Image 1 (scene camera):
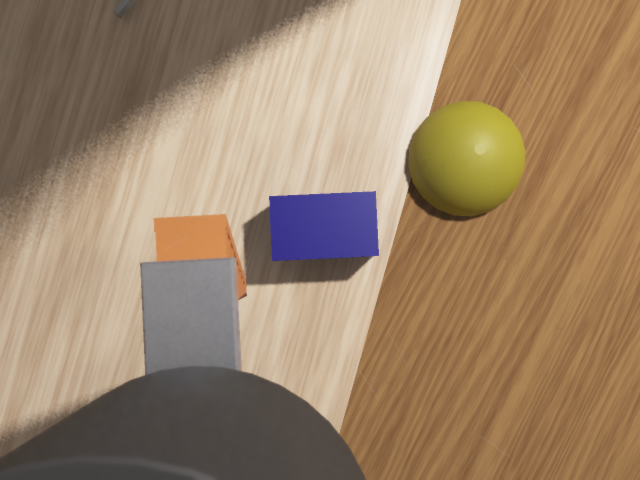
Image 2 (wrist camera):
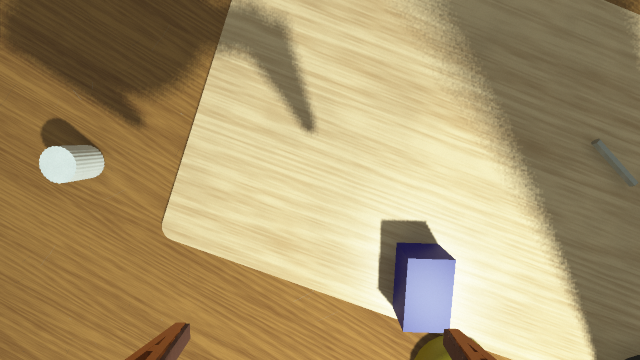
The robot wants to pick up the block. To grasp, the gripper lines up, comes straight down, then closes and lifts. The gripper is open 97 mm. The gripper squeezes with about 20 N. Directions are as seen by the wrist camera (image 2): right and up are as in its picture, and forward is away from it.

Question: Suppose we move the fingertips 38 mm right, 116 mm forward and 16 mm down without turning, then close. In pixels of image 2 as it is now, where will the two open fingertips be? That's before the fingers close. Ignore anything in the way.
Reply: (304, 278) and (433, 281)

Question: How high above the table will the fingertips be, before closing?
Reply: 13 mm

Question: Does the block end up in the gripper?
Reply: No

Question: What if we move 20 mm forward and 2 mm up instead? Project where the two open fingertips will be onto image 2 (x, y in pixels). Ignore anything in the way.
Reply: (208, 304) and (425, 309)

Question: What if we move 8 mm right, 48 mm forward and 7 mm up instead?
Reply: (242, 274) and (423, 278)
